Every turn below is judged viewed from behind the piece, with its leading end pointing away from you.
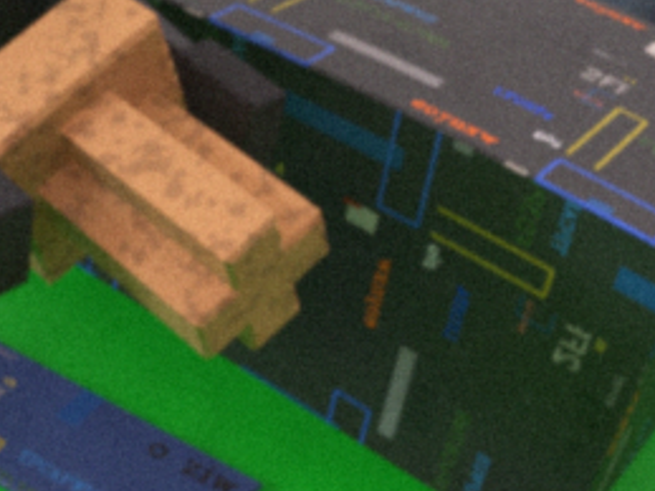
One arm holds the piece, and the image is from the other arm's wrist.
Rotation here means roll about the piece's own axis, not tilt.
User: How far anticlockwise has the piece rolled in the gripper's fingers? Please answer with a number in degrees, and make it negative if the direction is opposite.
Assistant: -24
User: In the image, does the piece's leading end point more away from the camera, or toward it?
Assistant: toward
